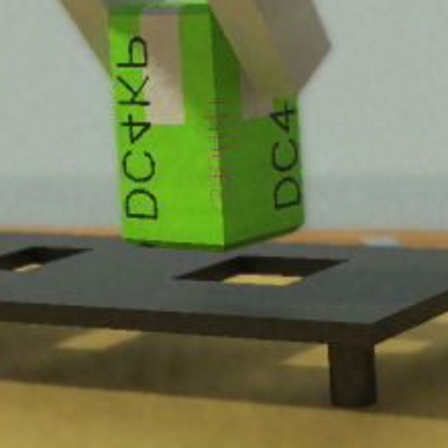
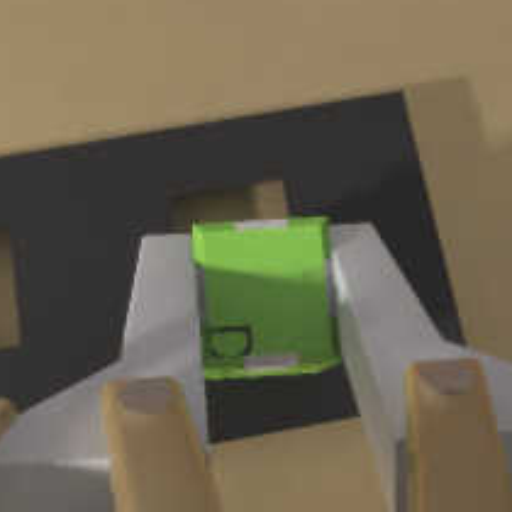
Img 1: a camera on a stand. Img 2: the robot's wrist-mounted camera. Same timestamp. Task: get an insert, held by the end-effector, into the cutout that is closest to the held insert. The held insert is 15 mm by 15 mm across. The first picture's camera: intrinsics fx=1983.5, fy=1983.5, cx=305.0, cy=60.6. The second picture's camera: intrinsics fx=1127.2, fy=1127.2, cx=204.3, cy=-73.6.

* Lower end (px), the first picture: [215, 239]
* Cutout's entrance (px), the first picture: [261, 269]
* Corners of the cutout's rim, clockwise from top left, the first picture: [169, 279], [240, 255], [350, 260], [283, 285]
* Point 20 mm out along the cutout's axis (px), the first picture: [250, 102]
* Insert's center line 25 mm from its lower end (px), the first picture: [201, 22]
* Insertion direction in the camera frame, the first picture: [0.06, 1.00, 0.08]
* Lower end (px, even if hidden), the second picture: [251, 314]
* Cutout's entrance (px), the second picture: [236, 245]
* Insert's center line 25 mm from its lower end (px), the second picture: [264, 292]
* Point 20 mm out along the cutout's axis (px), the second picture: [243, 220]
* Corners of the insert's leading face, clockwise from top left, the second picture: [199, 265], [296, 259], [306, 364], [205, 370]
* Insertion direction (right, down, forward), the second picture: [-0.02, 0.41, 0.91]
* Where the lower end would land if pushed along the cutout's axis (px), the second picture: [249, 317]
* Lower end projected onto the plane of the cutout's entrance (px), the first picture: [218, 284]
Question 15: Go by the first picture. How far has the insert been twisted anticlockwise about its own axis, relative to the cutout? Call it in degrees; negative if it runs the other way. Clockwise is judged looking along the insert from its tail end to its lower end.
-6.4
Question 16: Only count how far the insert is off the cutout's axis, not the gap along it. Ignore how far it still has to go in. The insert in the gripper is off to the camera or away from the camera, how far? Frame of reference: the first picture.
To the camera, 8.0 mm.
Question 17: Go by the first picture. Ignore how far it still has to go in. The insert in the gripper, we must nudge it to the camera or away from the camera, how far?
Away from the camera, 8.0 mm.
